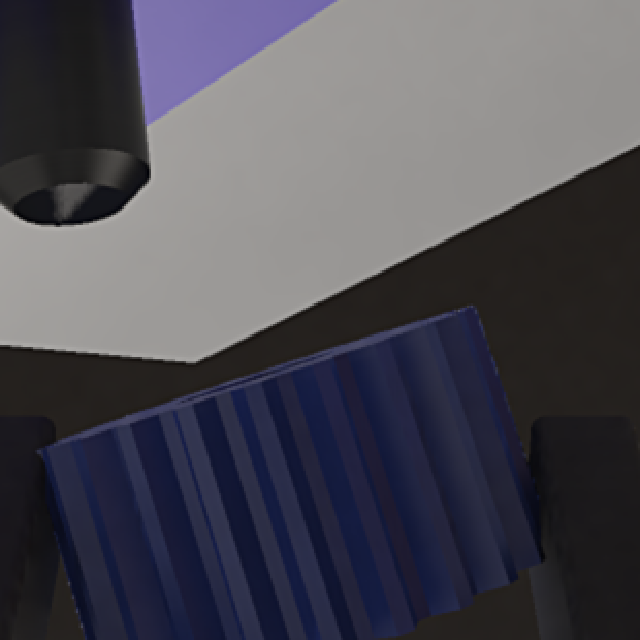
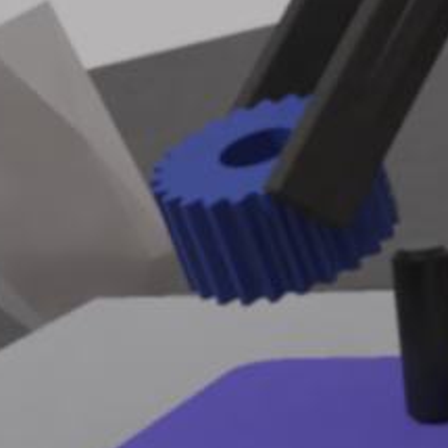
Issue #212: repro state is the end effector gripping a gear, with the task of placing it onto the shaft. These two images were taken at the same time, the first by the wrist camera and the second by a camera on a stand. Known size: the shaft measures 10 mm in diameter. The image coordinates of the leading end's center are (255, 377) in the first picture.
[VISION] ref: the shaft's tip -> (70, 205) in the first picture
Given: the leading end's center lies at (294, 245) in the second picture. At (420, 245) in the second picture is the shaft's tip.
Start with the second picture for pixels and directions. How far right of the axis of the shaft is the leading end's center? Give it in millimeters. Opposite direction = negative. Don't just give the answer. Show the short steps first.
Leading end at (294, 245), shaft at (420, 245)
Gap along the axis ≈ 5.5 mm
Pushed straight on, it lands at (298, 281)
Its miss has a component of 125.6 px left
Scale that way ≈ 6.57 px/mm
Offset = 125.6 / 6.57 = 19.1 mm
Answer: -19.1

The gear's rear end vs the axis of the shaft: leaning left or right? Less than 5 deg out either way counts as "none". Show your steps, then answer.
Leading end at (294, 245)
10 mm back along its center line: (273, 188)
If it were straight, that would be at (286, 180)
The difference has a component of 14.0 px left
At about 6.86 px/mm, that's 14.0 / 6.86 = 2.0 mm
Its rear end leans asin(2.0 / 10) = 12° that way, so its leading end points right
Answer: left

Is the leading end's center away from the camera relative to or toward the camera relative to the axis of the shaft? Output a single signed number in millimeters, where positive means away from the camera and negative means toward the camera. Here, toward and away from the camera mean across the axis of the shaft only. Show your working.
The second picture: leading end at (294, 245), shaft at (420, 245)
The first picture: leading end at (255, 377), shaft at (70, 205)
Let g be the gap along the axis, d the offset away from the second picture's camera, and s the offset to the right in the second picture
s ≈ -19.1 mm
In the second picture it looks 1.9 mm out along the axis: 0.98 g + 0.2 d + 0.01 s = 1.9
In the first picture it looks 12.0 mm across the axis (right is positive): -0.97 d + 0.23 s = 12.0
Solving: g = 5.6 mm, d = -16.9 mm
Answer: -16.9

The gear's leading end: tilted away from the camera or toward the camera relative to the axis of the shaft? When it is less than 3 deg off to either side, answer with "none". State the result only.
away
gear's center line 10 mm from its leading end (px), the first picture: (298, 515)
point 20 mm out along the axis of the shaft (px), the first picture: (99, 545)
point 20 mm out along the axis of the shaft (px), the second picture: (407, 120)
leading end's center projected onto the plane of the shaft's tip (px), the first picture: (245, 303)
